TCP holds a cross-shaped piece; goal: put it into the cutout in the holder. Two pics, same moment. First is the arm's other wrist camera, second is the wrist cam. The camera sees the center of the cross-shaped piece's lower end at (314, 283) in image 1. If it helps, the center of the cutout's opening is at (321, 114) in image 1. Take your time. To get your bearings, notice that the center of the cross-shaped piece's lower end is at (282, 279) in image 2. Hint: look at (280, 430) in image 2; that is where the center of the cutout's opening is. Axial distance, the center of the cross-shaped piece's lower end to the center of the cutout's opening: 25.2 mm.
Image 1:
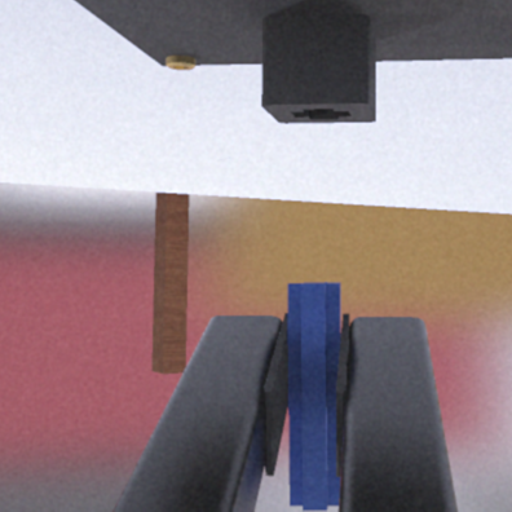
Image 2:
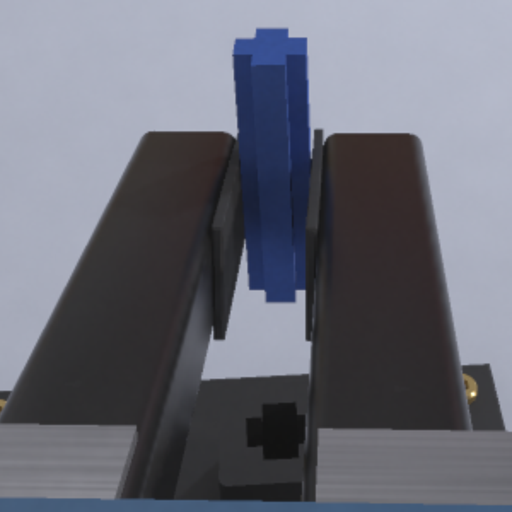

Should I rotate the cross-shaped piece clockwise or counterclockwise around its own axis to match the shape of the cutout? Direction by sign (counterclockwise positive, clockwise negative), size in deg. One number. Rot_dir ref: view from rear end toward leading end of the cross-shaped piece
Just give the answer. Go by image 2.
4.8
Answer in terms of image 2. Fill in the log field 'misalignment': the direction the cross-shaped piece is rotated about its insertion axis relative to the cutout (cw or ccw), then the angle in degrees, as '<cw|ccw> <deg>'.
cw 4.8
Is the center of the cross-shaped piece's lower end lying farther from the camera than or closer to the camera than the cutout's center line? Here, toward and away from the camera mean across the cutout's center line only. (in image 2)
farther
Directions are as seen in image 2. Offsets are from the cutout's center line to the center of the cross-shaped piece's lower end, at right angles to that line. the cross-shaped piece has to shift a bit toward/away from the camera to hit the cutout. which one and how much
toward, 1 mm
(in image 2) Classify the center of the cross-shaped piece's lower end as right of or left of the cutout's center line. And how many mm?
1 mm right
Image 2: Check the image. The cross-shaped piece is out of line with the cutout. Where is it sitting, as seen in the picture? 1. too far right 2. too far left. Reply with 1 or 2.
1
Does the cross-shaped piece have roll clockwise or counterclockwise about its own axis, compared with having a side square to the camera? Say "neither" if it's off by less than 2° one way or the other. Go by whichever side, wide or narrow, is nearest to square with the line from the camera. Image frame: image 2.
clockwise
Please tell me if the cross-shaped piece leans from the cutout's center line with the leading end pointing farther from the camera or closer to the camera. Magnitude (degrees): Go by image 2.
2.2° closer
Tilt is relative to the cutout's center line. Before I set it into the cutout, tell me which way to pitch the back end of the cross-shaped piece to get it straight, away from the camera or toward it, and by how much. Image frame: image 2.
Toward the camera by 2.2°
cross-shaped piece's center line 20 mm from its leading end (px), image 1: (315, 419)
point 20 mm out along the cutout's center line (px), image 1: (320, 247)
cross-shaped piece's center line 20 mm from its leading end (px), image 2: (275, 140)
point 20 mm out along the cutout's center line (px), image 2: (275, 317)
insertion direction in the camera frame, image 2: [0.01, 0.87, 0.49]
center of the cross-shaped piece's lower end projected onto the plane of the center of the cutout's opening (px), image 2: (287, 425)
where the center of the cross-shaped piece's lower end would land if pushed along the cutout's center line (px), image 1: (315, 115)
